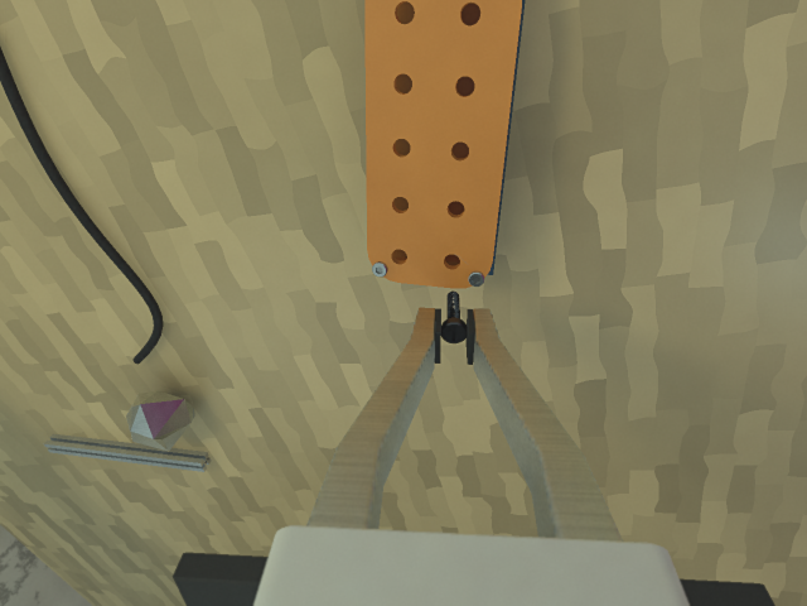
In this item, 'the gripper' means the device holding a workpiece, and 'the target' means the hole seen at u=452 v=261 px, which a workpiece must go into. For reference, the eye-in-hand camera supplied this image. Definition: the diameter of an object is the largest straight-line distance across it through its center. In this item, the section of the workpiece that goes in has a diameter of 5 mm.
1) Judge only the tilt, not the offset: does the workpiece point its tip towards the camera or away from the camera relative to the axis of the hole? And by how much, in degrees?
4 deg towards

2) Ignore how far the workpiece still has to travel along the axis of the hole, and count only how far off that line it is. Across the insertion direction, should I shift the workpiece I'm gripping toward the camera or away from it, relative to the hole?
I should shift it toward the camera.

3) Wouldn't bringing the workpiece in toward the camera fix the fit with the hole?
Yes

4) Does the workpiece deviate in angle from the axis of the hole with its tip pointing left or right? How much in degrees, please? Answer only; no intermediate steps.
8 deg left

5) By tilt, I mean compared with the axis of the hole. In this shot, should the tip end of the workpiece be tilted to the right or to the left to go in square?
It should be tilted to the right.

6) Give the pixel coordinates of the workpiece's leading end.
[453, 296]

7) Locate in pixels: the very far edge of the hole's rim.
[450, 269]

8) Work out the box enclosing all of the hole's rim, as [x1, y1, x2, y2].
[443, 254, 460, 269]

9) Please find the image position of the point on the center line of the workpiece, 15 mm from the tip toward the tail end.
[453, 316]

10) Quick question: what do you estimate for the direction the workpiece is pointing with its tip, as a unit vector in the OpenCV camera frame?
[0.07, -0.53, 0.84]

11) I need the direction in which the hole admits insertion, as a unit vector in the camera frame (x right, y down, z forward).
[0.19, -0.45, 0.87]

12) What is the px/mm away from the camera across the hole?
2.4

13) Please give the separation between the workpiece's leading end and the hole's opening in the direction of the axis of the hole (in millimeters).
2.5

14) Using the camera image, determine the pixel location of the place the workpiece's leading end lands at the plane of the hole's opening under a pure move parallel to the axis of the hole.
[453, 293]

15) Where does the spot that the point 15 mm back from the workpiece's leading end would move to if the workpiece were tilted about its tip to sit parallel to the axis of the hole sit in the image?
[449, 313]
